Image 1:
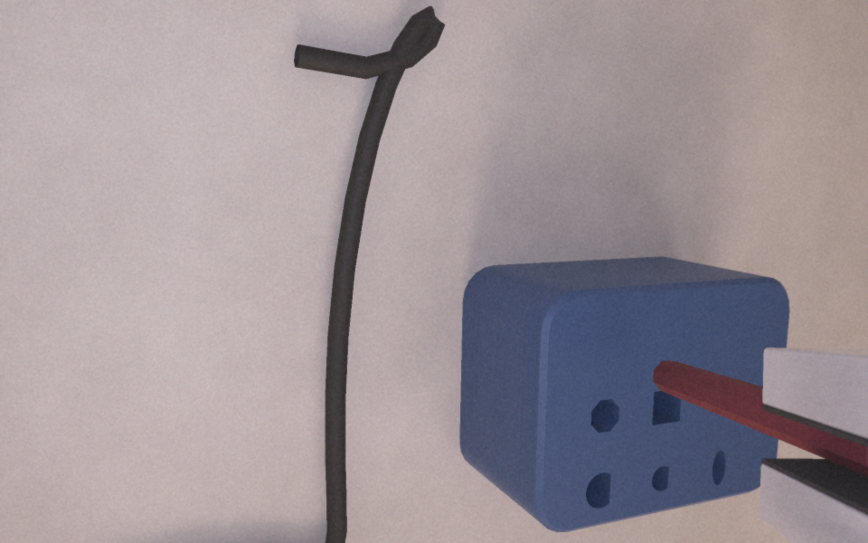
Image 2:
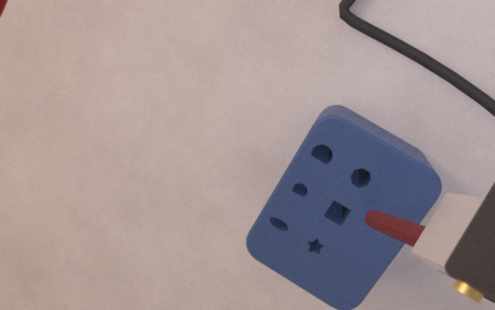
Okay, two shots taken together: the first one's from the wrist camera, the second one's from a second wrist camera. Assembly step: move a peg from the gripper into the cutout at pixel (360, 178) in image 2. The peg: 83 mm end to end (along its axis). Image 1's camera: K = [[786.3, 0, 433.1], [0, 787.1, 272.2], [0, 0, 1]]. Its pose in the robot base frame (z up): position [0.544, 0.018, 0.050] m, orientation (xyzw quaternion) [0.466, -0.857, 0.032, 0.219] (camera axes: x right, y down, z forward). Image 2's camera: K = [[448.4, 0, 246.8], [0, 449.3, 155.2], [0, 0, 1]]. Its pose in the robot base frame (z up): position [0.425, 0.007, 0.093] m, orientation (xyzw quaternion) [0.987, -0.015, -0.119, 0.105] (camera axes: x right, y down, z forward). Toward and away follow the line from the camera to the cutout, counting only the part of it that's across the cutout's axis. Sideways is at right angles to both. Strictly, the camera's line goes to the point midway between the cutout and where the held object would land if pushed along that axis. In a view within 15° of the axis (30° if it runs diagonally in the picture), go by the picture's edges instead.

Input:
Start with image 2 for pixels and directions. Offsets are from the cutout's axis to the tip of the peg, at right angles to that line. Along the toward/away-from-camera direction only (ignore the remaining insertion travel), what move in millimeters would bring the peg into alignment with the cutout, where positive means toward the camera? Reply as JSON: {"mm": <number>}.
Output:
{"mm": 15}
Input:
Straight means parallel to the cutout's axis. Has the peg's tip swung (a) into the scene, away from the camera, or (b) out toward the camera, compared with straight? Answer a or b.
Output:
a
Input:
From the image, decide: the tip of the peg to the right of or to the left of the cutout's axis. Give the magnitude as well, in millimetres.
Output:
4 mm right
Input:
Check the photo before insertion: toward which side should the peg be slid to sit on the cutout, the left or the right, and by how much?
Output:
The left, 4 mm
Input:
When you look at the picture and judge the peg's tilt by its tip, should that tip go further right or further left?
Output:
The tip should go further right.
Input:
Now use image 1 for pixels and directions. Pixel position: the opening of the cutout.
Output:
(605, 415)
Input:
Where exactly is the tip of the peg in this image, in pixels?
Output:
(667, 375)
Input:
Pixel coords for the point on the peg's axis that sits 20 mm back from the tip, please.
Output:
(702, 388)
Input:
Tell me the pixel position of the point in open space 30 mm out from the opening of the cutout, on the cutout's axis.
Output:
(688, 459)
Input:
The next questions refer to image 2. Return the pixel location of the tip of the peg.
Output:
(373, 218)
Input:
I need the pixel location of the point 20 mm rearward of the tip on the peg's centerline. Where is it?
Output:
(392, 226)
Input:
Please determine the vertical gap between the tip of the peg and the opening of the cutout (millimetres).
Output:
10
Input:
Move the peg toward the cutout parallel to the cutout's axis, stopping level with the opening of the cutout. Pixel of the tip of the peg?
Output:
(372, 210)
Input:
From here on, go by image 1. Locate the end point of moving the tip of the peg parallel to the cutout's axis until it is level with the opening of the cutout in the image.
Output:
(640, 364)
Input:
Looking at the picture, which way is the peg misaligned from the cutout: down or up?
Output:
Up
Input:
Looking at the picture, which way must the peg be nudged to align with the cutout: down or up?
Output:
Down
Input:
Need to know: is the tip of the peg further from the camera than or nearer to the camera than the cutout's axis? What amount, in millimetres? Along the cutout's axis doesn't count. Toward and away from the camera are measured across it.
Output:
4 mm further
